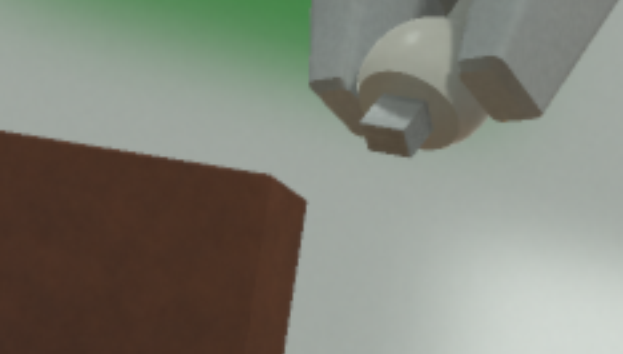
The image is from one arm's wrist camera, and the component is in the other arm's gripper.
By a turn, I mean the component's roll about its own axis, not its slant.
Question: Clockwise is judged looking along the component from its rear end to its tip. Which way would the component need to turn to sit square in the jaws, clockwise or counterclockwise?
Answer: clockwise

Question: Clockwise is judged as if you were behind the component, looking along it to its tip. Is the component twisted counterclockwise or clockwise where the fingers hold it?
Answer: counterclockwise

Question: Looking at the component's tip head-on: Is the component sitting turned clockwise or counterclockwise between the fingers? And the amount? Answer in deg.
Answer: clockwise, 16 degrees
